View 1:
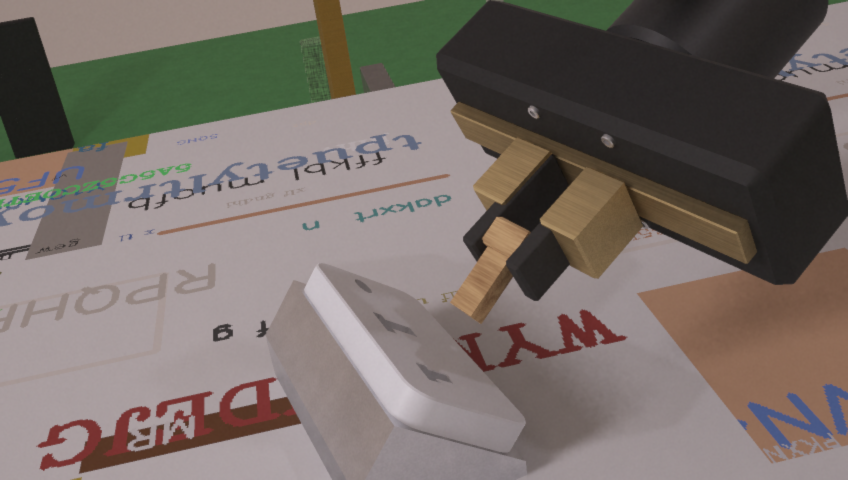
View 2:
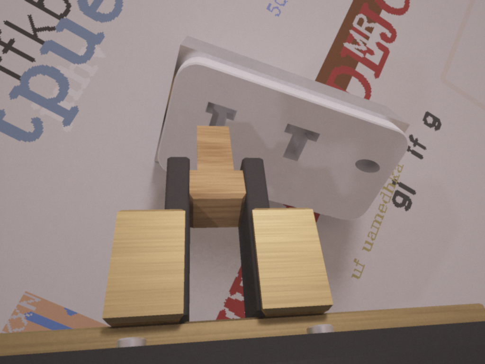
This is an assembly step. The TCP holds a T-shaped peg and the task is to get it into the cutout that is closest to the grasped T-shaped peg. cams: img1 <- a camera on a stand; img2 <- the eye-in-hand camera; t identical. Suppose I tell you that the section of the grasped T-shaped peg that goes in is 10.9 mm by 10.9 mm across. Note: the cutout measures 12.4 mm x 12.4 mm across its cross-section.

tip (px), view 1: (468, 315)
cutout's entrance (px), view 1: (436, 374)
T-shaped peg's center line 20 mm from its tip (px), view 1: (501, 266)
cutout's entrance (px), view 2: (218, 120)
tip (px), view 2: (212, 138)
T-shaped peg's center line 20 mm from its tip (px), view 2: (214, 178)
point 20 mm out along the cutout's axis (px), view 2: (217, 139)
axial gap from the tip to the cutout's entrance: 24.5 mm
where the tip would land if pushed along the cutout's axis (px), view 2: (214, 114)
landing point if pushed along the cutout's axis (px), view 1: (434, 376)
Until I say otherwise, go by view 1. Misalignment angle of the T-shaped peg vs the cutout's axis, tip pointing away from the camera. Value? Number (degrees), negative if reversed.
-14
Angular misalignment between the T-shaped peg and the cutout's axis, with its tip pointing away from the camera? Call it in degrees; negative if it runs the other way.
-14
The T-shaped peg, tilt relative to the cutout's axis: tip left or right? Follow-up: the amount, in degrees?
5 deg left
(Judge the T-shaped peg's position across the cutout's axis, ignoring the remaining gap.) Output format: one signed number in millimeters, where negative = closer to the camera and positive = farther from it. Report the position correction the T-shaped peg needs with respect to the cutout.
2.8
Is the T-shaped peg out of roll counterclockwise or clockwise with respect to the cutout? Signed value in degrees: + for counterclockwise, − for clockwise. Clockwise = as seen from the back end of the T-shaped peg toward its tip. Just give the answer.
14
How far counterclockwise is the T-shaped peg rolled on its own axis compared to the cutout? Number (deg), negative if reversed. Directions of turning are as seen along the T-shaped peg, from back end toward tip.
14
